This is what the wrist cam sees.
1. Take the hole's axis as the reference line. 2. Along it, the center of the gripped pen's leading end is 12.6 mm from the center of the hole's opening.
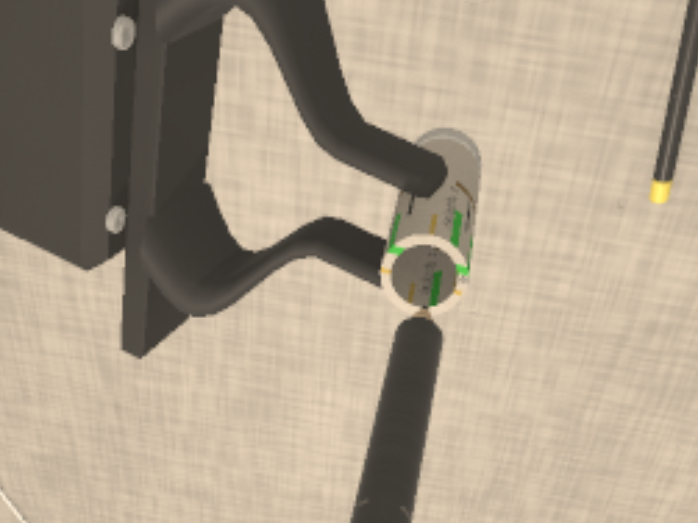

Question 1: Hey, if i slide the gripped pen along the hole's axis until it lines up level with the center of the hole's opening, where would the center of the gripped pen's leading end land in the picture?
[431, 268]
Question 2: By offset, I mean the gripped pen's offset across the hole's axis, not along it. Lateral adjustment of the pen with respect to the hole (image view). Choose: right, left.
Left
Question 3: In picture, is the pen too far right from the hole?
Yes
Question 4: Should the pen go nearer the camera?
No
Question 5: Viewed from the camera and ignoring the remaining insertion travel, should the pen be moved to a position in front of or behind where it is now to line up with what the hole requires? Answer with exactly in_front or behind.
behind
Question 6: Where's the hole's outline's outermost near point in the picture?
[429, 245]
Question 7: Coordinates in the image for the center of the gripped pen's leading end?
[425, 307]
